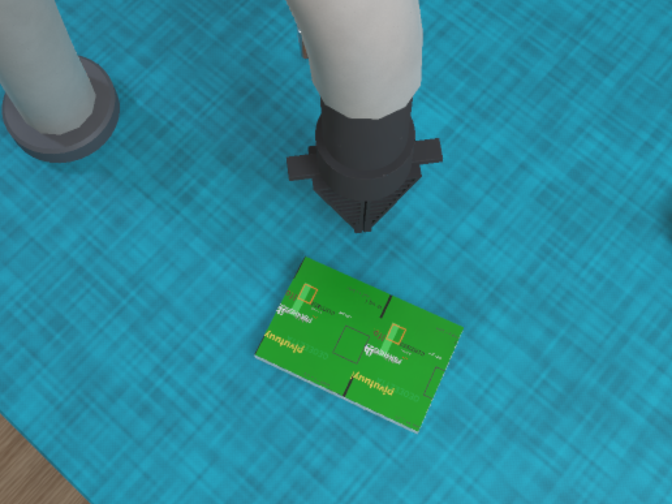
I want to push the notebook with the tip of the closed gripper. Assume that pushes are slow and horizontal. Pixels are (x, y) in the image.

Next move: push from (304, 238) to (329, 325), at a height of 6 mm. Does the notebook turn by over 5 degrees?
Yes
